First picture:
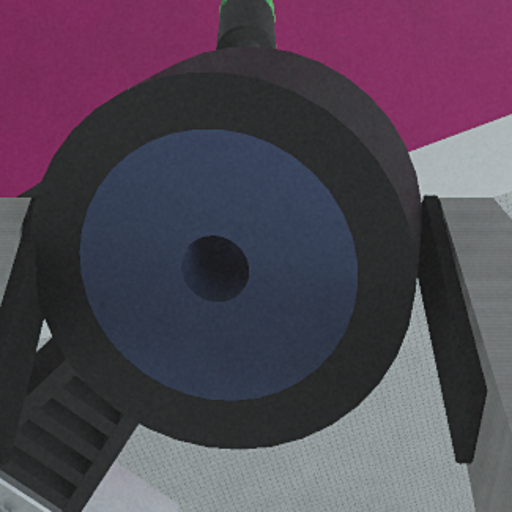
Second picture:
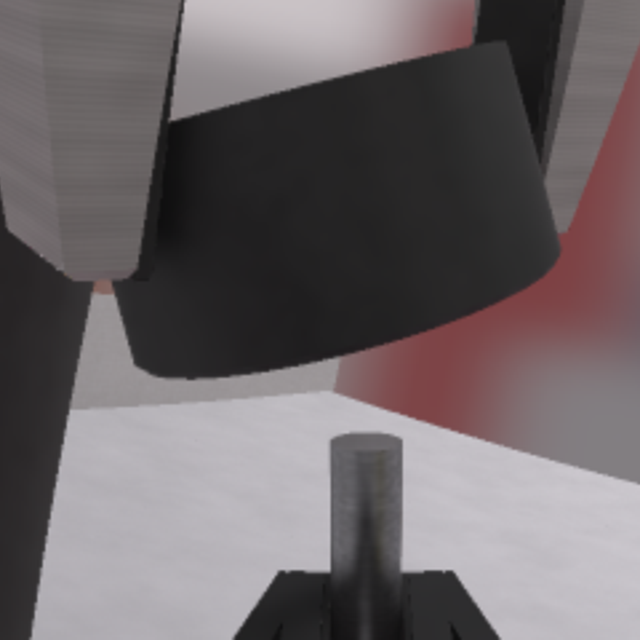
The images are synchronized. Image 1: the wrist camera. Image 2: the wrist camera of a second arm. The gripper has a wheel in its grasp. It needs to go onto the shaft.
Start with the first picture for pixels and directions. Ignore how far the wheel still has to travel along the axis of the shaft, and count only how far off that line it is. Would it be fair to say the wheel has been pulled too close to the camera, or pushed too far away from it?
pulled

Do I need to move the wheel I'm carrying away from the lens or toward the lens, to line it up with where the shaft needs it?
I need to move it away from the lens.

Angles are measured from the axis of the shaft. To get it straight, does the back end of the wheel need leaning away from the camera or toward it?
Away from the camera

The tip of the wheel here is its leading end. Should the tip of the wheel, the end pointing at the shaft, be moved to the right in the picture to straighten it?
No

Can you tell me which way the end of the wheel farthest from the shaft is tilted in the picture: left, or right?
Left

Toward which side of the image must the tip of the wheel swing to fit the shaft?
Left

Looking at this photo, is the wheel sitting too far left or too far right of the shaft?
It's sitting too far right.

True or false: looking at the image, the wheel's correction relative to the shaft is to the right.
False
